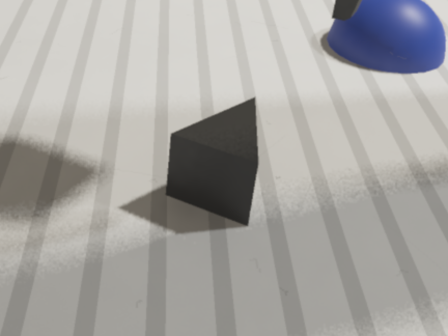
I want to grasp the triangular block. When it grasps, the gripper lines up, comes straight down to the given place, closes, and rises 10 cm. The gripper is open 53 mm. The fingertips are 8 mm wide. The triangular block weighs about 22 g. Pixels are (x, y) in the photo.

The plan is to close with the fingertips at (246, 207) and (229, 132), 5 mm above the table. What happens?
A finger hits the triangular block on the way in.
